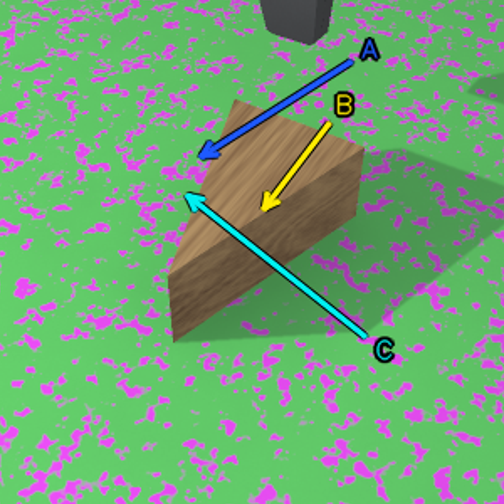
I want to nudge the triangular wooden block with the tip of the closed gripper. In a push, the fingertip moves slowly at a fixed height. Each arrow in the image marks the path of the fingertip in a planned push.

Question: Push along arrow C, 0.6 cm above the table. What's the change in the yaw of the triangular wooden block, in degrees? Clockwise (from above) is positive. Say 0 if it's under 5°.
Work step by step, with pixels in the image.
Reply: The push goes from [364, 336] to [188, 196].
In the image, it goes mostly left.
The center of mass is at [258, 203]. Projected to the push's height, it's at [257, 222].
The push's line passes below the center of mass.
Pushing left, below the center of mass, turns it clockwise.
Answer: 69
